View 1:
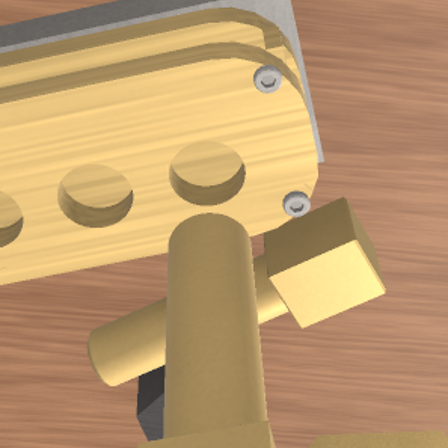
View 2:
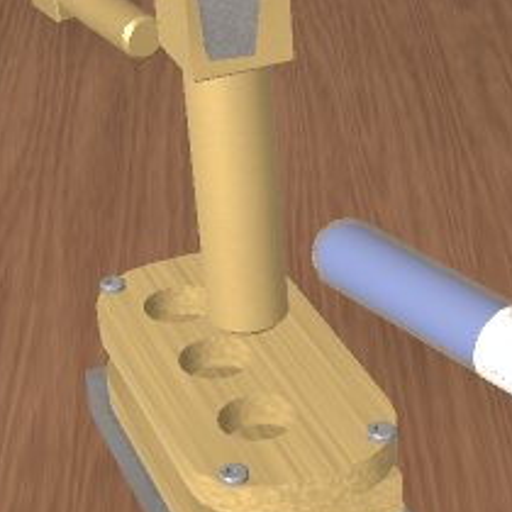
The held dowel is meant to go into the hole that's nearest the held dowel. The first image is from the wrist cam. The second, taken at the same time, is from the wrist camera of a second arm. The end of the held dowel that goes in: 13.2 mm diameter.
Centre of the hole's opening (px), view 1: (207, 174)
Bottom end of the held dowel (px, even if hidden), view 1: (209, 242)
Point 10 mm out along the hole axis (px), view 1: (208, 206)
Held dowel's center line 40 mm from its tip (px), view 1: (216, 437)
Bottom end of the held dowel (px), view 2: (248, 317)
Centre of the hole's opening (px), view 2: (257, 416)
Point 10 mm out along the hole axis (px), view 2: (253, 367)
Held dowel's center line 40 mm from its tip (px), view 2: (228, 90)
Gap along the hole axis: 19.9 mm
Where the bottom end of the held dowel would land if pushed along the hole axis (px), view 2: (257, 417)
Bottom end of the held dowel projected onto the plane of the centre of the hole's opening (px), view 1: (207, 174)

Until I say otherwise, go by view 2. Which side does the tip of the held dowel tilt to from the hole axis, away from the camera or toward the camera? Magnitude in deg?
0 degrees

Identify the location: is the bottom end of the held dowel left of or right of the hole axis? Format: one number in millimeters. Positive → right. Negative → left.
0.0
